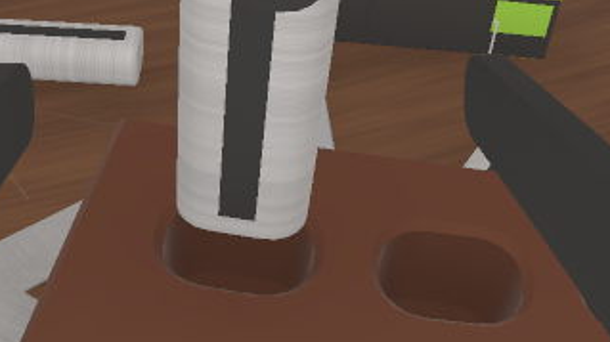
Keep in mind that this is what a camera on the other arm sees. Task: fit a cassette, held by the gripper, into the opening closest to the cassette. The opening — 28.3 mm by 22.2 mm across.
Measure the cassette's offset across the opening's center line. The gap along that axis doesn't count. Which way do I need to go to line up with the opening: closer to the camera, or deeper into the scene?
Deeper into the scene.

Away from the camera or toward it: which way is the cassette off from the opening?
toward
